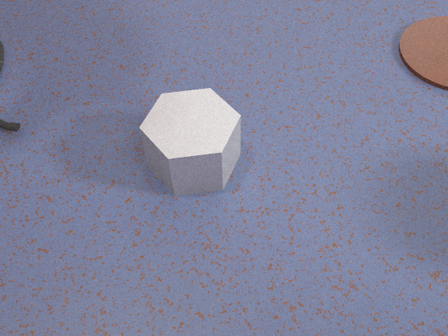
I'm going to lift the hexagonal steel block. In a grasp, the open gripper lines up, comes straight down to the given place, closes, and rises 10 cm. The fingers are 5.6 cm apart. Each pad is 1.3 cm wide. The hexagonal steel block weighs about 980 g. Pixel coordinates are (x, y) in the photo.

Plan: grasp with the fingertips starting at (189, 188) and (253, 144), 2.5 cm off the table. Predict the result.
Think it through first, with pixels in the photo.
Way in: clear.
The fingers overlap it by 1.7 cm from their tips.
They meet a corner or a slope.
That's too steep for friction to hold.
Answer: It slips out as the fingers close.
